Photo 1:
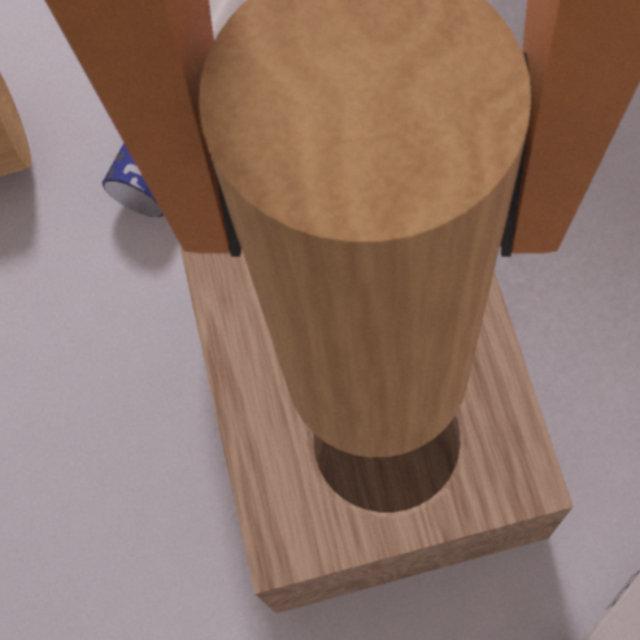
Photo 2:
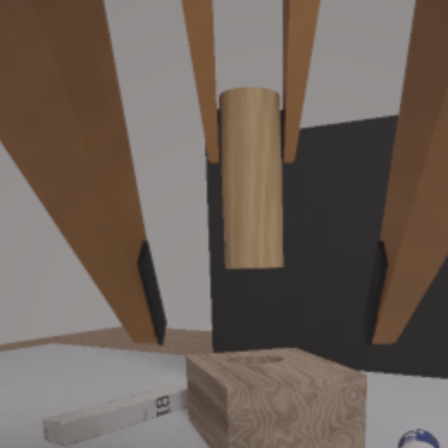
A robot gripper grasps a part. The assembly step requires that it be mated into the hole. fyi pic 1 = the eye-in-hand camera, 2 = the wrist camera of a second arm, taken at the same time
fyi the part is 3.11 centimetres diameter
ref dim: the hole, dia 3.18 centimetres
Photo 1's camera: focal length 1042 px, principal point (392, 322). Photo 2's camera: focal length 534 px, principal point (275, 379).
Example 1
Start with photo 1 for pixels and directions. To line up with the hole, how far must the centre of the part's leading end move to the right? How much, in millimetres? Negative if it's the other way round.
0.9
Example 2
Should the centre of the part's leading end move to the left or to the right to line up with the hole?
right
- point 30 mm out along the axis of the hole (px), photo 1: (384, 396)
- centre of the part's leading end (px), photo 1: (377, 367)
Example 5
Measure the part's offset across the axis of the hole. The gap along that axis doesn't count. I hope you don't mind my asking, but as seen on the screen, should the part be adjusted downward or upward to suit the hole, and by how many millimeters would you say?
Upward, 0.8 mm
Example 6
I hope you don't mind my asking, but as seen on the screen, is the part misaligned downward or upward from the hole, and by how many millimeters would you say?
Downward, 0.8 mm
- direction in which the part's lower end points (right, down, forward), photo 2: [0.02, 0.98, 0.20]
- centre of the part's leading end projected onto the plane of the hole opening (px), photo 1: (382, 441)
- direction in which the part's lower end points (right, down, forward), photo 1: [0.00, 0.35, 0.94]
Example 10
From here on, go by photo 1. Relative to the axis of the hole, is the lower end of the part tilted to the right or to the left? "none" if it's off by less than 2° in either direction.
none
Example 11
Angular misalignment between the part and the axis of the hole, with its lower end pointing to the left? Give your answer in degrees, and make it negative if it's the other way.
0.5
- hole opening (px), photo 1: (386, 437)
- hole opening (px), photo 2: (254, 358)
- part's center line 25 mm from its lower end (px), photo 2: (253, 219)
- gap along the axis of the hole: 49.2 mm
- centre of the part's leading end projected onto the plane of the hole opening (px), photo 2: (256, 357)
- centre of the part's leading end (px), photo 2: (254, 267)
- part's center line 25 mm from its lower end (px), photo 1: (375, 315)
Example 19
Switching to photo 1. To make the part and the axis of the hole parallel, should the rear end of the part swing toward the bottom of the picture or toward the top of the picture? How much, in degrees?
0.9° up
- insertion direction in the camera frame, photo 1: [0.01, 0.36, 0.93]
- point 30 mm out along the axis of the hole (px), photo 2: (253, 303)
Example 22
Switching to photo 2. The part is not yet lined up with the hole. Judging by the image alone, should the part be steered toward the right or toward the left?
Toward the left
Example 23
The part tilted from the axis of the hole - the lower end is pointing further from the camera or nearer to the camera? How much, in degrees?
0.9° nearer
